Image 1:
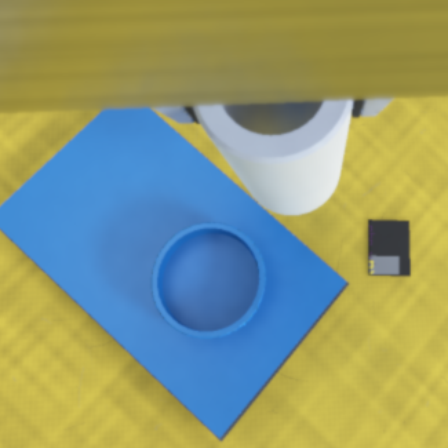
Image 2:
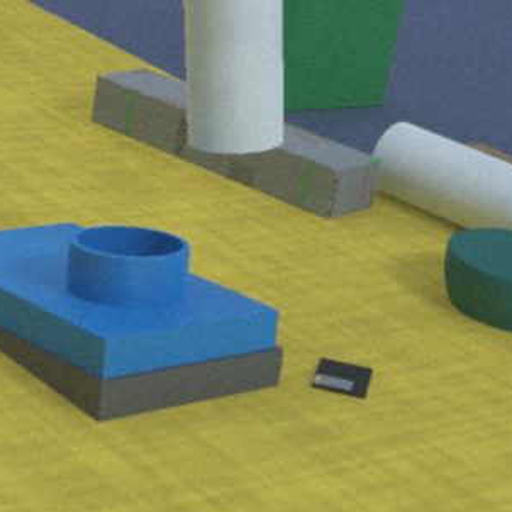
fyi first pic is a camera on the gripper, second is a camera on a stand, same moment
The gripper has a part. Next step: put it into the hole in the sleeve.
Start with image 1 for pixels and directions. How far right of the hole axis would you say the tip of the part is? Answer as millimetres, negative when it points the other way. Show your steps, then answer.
Leading end at x=291, y=166, hole at x=208, y=278
Gap along the axis ≈ 28.7 mm
Pushed straight in, it lands at x=287, y=185
Its miss has a component of 75.1 px right
Scale that way ≈ 2.9 px/mm
Offset = 75.1 / 2.9 = 25.9 mm
Answer: +25.9
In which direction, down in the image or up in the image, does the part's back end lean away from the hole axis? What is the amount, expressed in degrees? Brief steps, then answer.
Leading end at x=291, y=166
50 mm back along its center line: x=283, y=129
If it were straight, that would be at x=303, y=116
The difference has a component of 12.8 px down in the image
At about 3.93 px/mm, that's 12.8 / 3.93 = 3.3 mm
Its back end leans asin(3.3 / 50) = 4° that way, so its leading end points up in the image
Answer: Down, 4°
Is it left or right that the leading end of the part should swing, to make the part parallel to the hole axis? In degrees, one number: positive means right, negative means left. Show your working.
Leading end at x=291, y=166
50 mm back along its center line: x=283, y=129
If it were straight, that would be at x=303, y=116
The difference has a component of 19.9 px left
At about 4.13 px/mm, that's 19.9 / 4.13 = 4.8 mm
Its back end leans asin(4.8 / 50) = 6° that way, so its leading end points right
Answer: -6
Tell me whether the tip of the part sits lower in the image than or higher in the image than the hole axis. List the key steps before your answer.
Leading end at x=291, y=166, hole at x=208, y=278
Gap along the axis ≈ 28.7 mm
Pushed straight in, it lands at x=287, y=185
Its miss has a component of 93.9 px up in the image
Scale that way ≈ 2.9 px/mm
Offset = 93.9 / 2.9 = 32.4 mm
Answer: Higher
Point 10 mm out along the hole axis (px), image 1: x=206, y=276
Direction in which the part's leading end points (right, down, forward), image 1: [-0.01, 0.26, 0.97]
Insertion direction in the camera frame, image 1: [-0.10, 0.32, 0.94]
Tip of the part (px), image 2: x=235, y=141
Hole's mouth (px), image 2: x=129, y=241
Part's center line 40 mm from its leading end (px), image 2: x=233, y=15
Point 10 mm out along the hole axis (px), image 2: x=131, y=210
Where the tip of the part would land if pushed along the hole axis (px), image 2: x=228, y=227
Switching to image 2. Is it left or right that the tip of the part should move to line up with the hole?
Left
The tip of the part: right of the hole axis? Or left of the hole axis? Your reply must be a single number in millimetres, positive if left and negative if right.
-31.2
